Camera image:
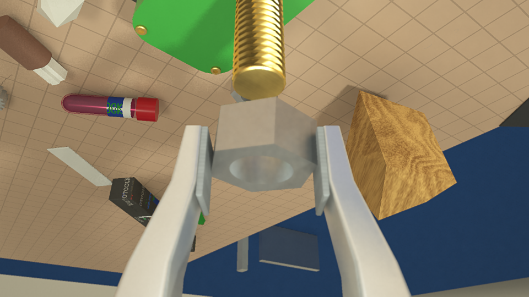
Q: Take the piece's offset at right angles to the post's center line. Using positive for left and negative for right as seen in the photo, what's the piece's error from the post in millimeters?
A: -1.5 mm

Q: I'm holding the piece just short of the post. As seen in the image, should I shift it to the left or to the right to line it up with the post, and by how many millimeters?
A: To the left, 1.5 mm

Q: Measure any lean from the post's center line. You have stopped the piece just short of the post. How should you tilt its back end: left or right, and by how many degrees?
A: Right, 3.0°

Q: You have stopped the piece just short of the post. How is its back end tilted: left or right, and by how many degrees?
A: Left, 3.0°

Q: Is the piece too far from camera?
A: Yes
